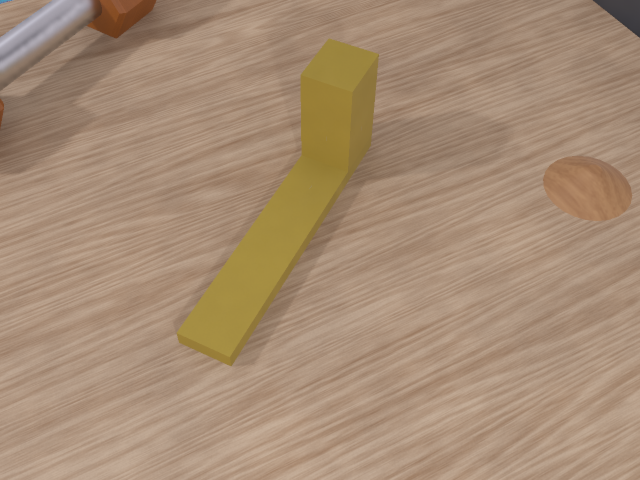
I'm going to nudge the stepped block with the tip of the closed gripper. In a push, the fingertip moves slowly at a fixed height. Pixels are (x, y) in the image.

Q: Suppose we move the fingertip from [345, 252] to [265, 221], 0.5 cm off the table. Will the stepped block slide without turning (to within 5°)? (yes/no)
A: no
